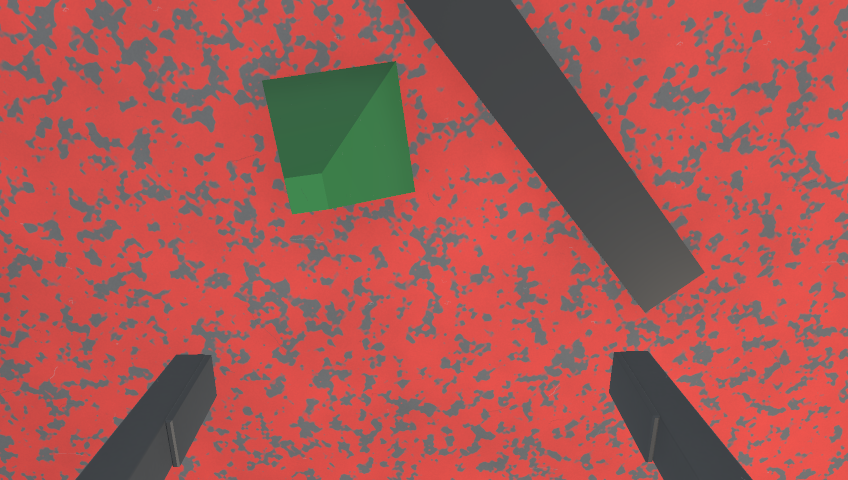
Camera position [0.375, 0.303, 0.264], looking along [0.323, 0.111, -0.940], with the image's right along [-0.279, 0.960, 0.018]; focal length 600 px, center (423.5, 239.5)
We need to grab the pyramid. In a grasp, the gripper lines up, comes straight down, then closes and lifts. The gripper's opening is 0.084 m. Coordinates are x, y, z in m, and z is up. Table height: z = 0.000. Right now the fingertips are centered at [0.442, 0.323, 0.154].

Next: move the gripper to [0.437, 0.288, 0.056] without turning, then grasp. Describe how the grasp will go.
It's held firmly, and lifts cleanly.
